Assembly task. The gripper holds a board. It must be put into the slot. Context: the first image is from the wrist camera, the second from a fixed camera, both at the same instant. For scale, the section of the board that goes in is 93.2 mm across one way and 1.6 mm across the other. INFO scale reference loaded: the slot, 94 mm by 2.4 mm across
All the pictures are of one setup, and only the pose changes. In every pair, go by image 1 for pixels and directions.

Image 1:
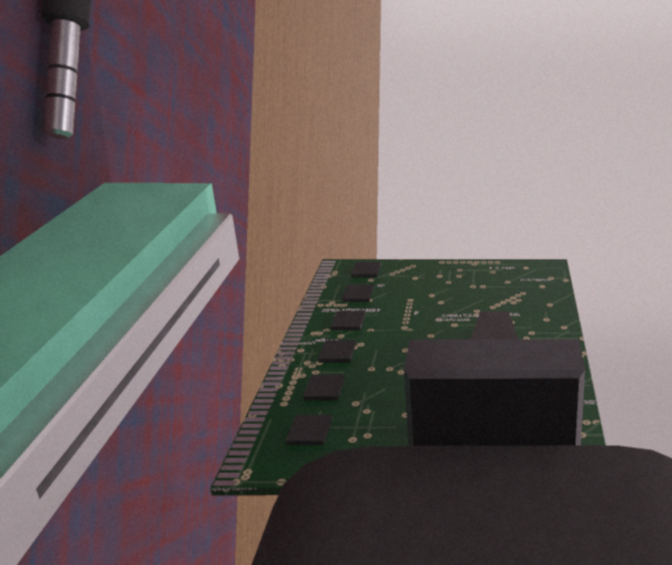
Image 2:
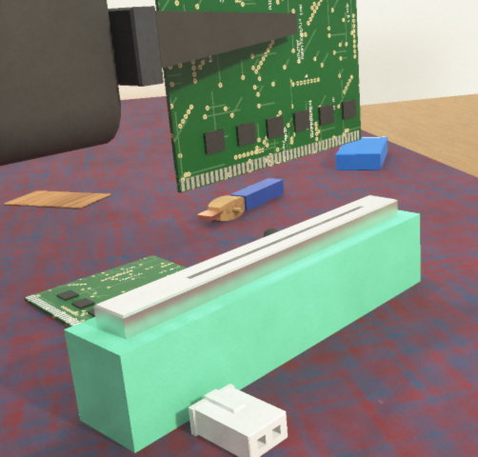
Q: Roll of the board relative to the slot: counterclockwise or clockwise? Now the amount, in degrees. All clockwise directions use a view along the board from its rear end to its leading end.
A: 0 degrees
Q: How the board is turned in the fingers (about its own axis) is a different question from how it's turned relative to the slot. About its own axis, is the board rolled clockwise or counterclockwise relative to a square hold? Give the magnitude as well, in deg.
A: 0 degrees
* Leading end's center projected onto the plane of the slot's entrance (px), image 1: x=151, y=348
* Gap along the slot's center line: 28 mm

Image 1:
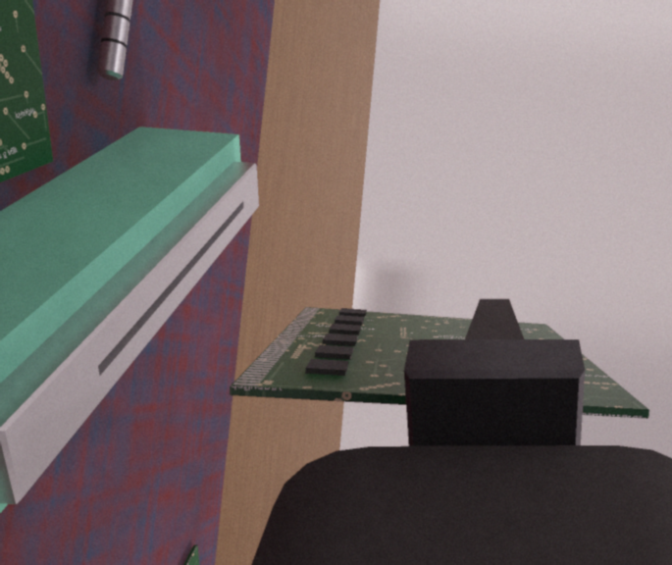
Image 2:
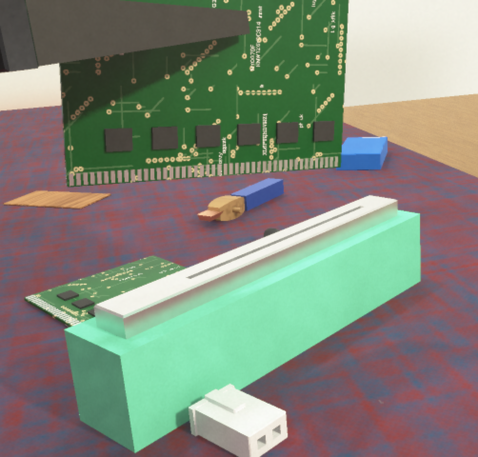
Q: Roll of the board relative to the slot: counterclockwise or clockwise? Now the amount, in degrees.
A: 21 degrees clockwise
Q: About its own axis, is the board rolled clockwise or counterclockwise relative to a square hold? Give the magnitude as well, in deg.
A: 20 degrees clockwise
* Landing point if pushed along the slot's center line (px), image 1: x=134, y=329
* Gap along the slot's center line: 30 mm

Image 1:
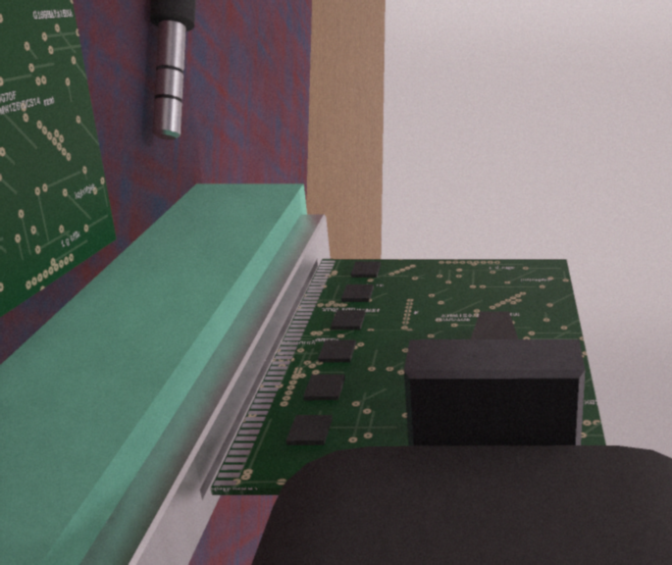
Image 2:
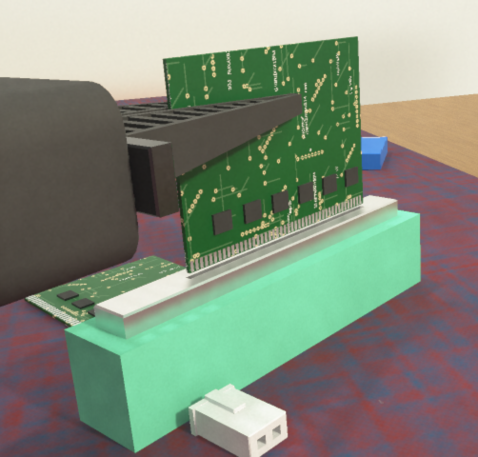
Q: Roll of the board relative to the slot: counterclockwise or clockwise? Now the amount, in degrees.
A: 0 degrees
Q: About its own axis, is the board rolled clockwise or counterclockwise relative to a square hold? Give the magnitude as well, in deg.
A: 0 degrees
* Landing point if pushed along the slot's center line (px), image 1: x=273, y=348
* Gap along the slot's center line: 1 mm

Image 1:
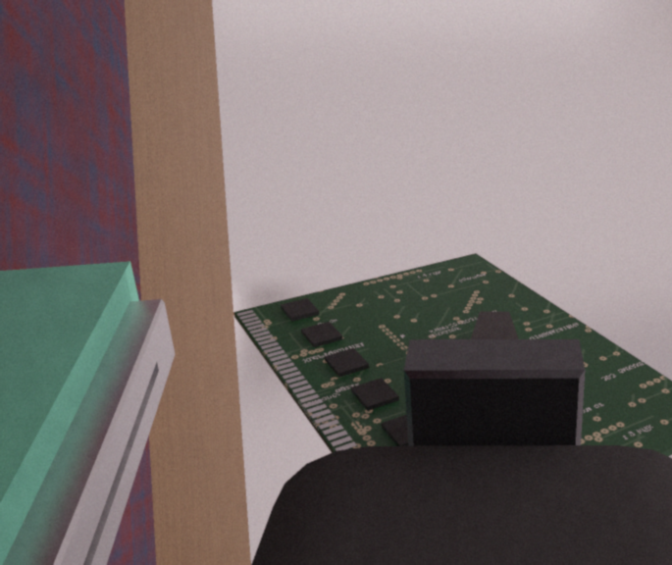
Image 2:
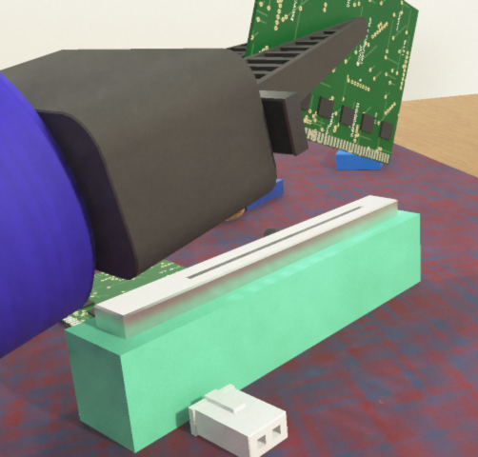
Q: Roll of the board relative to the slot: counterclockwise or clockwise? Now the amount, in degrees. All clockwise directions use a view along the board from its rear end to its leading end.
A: 0 degrees
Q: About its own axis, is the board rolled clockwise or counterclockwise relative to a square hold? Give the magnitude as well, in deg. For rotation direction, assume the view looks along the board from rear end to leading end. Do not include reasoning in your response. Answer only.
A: 0 degrees
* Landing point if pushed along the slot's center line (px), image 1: x=133, y=431
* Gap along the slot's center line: 30 mm

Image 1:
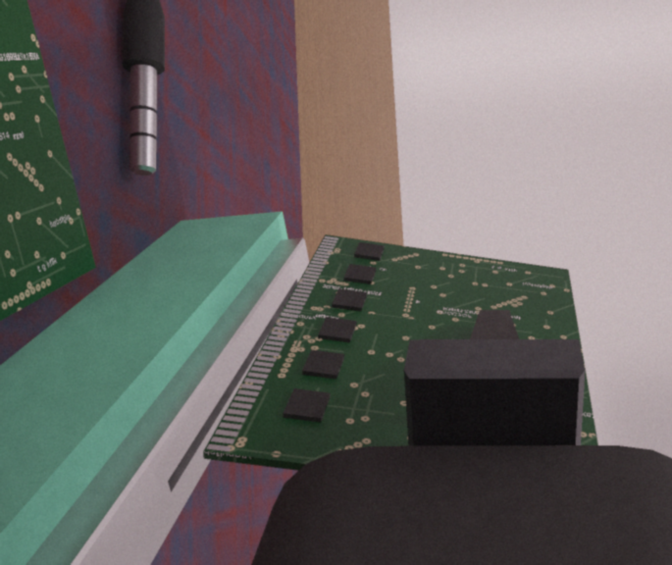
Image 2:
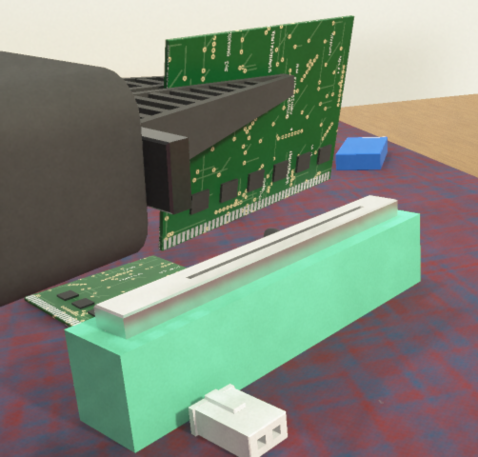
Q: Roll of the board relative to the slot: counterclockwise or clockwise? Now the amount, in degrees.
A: 4 degrees counterclockwise
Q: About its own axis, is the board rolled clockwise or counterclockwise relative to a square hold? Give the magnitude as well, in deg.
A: 0 degrees
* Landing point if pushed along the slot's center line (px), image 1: x=233, y=322
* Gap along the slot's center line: 10 mm
